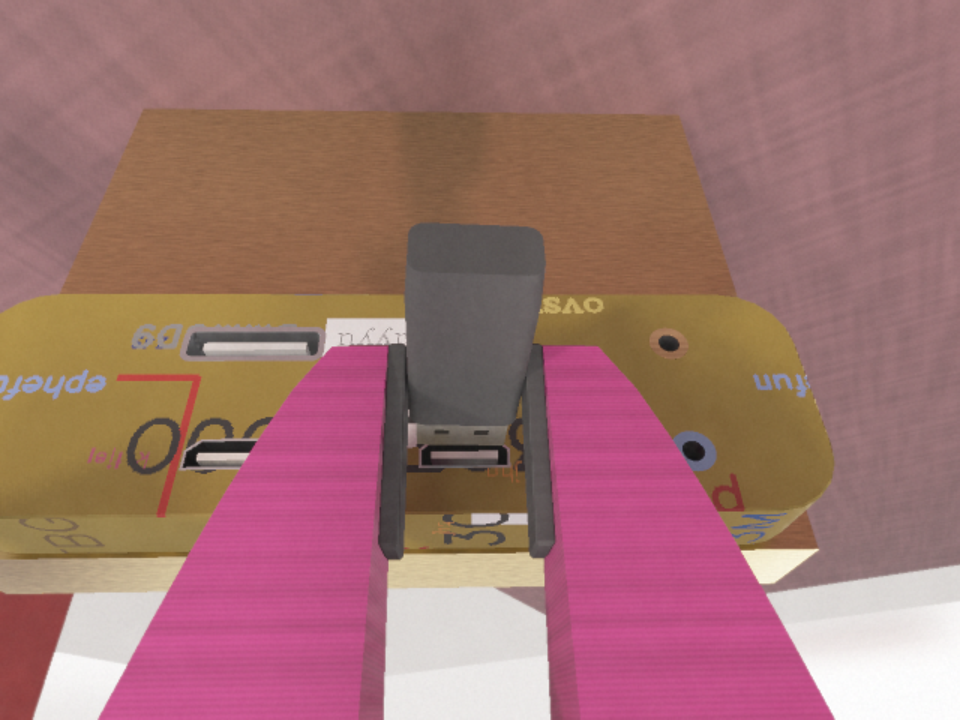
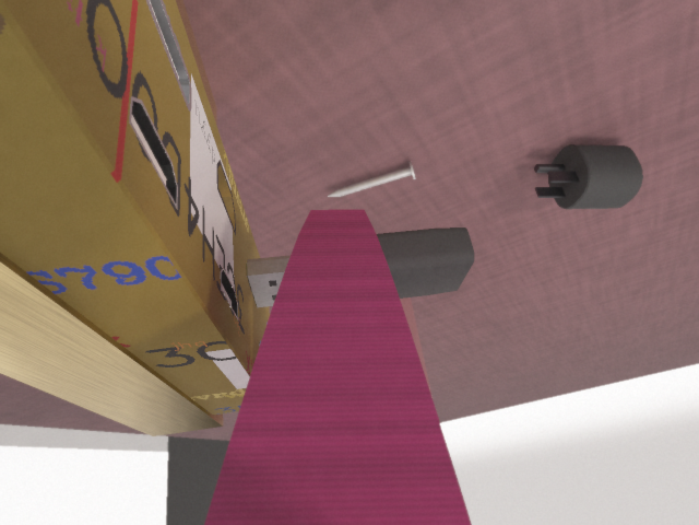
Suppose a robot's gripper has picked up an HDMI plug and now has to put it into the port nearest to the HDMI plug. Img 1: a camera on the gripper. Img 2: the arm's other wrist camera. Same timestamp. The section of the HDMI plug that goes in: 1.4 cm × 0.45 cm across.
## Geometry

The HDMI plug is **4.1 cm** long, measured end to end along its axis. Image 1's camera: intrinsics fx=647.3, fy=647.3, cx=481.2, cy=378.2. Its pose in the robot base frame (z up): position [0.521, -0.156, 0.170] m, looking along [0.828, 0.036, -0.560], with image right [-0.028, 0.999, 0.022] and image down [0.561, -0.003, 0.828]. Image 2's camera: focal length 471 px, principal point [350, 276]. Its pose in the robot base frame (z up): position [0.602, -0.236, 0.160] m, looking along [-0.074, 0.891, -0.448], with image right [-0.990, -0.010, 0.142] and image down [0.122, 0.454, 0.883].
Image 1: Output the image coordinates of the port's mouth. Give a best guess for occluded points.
[464, 452]
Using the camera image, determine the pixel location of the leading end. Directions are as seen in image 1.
[460, 433]
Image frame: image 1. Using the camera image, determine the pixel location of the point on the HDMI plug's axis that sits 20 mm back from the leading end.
[466, 361]
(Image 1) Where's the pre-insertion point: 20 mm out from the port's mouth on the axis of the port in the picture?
[465, 386]
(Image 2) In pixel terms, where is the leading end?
[250, 282]
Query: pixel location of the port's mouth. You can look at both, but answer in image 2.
[229, 292]
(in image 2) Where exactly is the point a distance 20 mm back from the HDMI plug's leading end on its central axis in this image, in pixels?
[354, 271]
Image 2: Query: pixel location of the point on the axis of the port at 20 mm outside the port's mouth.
[334, 279]
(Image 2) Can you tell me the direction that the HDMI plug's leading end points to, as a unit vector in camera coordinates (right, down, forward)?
[-0.99, 0.10, -0.11]
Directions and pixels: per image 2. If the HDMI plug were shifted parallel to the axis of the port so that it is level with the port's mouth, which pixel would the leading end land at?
[228, 285]
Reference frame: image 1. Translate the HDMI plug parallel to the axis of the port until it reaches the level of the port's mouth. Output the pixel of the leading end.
[460, 445]
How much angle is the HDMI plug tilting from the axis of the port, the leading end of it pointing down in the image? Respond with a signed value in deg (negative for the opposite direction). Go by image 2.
-1
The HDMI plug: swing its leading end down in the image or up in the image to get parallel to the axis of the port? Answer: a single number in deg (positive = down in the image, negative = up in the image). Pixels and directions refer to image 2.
1
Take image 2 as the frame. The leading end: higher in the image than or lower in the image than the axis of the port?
higher
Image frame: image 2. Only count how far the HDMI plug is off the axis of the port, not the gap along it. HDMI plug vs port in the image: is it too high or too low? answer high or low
high
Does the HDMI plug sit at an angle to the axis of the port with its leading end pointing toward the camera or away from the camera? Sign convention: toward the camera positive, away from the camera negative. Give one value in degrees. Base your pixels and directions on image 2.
2
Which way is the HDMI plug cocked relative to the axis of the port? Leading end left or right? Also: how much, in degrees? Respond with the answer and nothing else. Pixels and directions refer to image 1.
left, 2 deg
